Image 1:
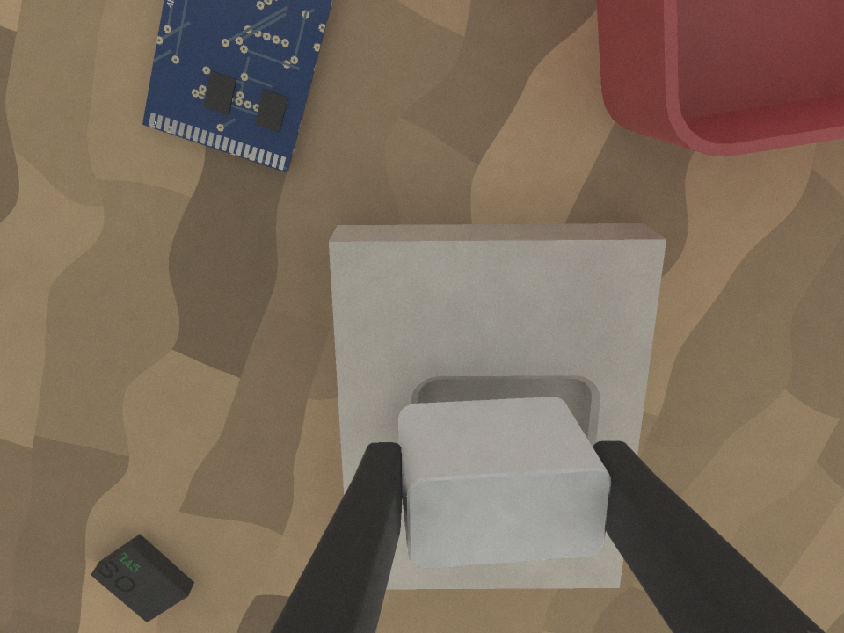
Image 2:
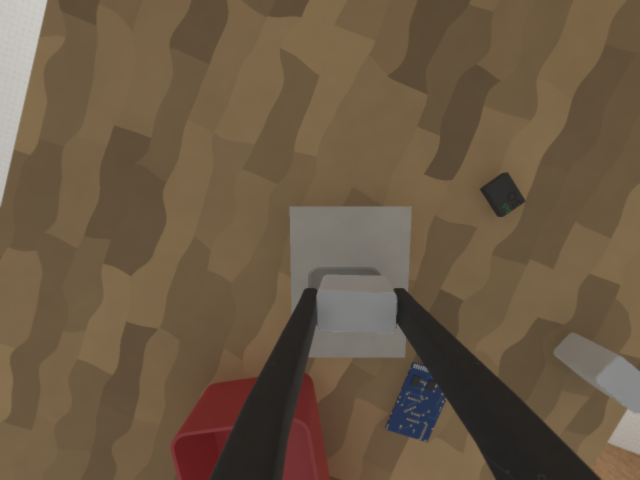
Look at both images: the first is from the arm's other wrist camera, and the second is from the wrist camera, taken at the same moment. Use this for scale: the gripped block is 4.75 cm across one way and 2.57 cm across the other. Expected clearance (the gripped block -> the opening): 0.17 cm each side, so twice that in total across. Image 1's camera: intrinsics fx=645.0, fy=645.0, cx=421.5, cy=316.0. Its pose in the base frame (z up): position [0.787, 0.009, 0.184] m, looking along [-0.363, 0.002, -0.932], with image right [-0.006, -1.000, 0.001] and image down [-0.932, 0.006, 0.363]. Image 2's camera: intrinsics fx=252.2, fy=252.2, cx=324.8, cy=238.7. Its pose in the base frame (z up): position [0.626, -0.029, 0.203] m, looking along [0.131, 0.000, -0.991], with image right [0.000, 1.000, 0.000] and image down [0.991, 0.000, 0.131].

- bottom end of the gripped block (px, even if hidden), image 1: (482, 439)
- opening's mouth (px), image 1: (504, 426)
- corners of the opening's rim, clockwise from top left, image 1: (417, 382), (595, 381), (586, 467), (418, 468)
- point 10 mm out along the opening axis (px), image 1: (508, 445)
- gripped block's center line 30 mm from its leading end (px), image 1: (504, 506)
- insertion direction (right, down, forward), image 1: [0.00, -0.36, 0.93]
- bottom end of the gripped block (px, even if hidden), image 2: (354, 292)
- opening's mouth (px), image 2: (344, 288)
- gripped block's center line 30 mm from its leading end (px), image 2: (355, 308)
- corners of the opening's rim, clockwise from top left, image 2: (310, 269), (378, 269), (377, 306), (310, 306)
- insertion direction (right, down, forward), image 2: [0.00, -0.13, 0.99]
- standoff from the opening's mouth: 7.4 mm
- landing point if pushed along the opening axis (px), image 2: (353, 288)
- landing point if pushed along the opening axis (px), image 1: (480, 425)
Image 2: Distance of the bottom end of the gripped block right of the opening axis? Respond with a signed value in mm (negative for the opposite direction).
6.7
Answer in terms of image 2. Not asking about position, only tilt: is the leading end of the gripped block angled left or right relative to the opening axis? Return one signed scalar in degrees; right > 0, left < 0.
5
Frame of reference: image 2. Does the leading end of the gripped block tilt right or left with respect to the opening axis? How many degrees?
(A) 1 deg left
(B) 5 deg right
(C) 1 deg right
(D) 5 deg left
B
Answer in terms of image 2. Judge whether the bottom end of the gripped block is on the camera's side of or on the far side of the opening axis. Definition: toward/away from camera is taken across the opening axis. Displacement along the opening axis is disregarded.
far side
